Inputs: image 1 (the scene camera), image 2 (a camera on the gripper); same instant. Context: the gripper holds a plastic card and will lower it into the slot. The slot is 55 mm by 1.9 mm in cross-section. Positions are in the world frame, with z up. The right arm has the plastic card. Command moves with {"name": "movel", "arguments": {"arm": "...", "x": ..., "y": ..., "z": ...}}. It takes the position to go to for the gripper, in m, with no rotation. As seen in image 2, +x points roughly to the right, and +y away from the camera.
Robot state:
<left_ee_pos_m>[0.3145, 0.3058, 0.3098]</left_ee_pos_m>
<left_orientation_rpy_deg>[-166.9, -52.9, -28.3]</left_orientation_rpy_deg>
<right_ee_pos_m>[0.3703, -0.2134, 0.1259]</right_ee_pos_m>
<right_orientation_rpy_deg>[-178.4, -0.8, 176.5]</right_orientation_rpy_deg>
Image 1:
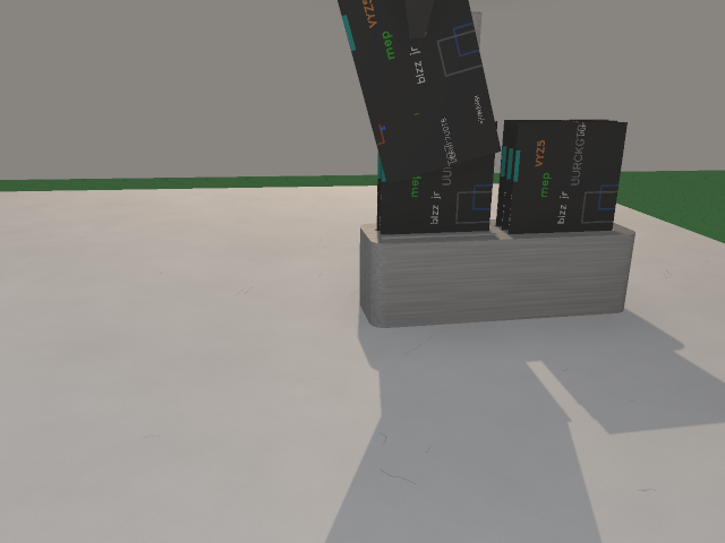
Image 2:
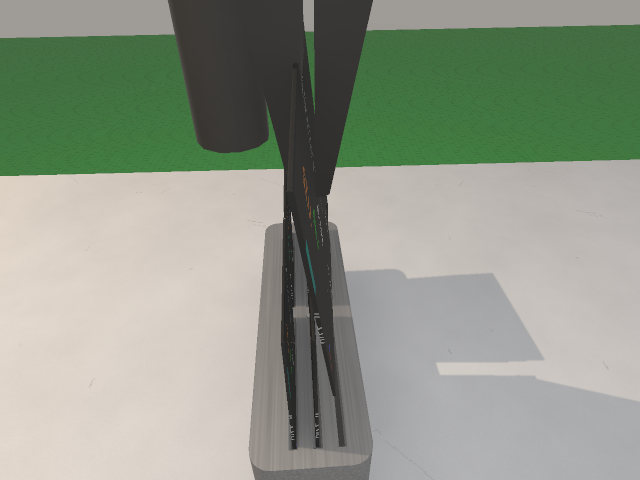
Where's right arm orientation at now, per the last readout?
[-178.4, -0.8, 176.5]
